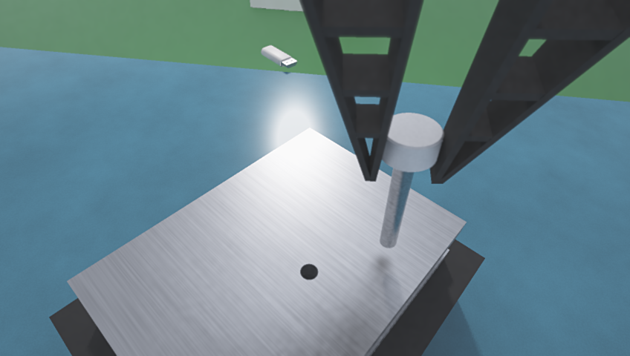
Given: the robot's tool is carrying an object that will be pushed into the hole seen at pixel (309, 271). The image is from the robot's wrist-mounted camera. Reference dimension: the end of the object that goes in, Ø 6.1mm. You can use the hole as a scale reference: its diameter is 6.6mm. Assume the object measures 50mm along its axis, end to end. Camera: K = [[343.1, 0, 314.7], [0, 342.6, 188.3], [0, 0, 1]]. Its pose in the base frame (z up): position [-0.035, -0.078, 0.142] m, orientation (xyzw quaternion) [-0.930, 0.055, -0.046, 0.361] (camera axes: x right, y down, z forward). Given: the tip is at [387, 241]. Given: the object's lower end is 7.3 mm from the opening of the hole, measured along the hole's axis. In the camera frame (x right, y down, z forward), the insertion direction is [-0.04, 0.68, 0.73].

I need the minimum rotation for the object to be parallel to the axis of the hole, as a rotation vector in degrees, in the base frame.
[2, 4, 0]

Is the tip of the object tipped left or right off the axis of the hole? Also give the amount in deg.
right, 4°

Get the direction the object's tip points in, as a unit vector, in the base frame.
[0.06, -0.04, -1.00]

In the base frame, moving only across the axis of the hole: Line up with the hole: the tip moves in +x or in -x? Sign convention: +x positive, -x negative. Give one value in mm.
-29.5

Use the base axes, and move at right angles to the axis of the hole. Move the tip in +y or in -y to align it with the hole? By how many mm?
-y, 5.0 mm

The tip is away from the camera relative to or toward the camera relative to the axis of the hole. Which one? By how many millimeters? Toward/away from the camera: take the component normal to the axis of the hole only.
away, 15.7 mm

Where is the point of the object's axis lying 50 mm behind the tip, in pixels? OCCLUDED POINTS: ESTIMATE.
[412, 130]

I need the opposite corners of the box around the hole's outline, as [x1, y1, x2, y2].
[300, 263, 318, 280]

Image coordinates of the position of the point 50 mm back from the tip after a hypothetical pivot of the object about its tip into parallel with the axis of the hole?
[426, 133]
